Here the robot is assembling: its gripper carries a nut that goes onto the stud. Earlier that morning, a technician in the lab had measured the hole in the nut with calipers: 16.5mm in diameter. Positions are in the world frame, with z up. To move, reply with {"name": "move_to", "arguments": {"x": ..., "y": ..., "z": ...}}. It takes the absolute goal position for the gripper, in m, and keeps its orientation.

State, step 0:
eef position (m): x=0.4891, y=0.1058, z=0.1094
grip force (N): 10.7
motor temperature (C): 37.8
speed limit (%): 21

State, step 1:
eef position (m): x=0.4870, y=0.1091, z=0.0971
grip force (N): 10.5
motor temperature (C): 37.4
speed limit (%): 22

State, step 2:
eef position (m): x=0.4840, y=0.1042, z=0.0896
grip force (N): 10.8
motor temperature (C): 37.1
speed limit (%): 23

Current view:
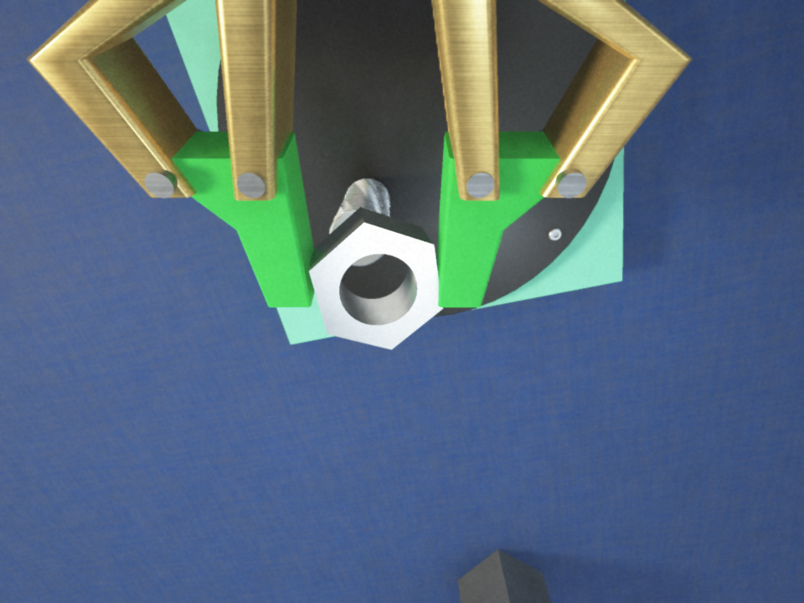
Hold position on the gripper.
{"name": "move_to", "arguments": {"x": 0.4840, "y": 0.1042, "z": 0.0896}}
